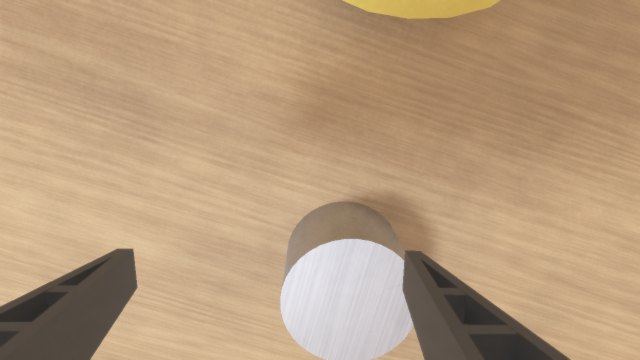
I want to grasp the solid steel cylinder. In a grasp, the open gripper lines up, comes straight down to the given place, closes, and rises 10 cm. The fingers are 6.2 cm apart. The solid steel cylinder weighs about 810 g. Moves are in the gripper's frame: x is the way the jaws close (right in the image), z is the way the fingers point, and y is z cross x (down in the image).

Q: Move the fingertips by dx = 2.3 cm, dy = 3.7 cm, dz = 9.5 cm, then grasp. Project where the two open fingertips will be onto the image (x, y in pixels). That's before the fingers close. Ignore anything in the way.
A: [273, 247] and [408, 248]

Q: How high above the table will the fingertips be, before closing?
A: 1.0 cm

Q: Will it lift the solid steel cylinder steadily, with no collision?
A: Yes.

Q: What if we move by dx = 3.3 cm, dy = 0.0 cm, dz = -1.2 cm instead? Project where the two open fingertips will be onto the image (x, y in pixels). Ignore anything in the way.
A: [275, 296] and [574, 298]
